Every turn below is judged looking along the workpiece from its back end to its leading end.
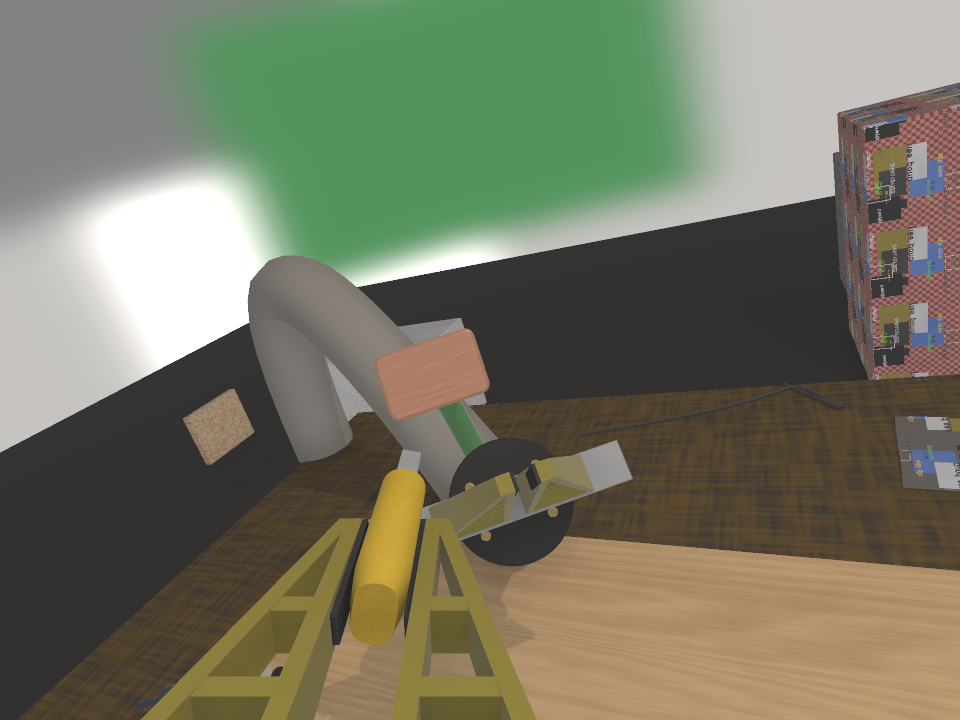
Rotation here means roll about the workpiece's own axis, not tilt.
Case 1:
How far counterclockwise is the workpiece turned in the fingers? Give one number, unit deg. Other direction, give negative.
-11
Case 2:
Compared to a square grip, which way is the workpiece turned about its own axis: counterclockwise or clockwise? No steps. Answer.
Clockwise
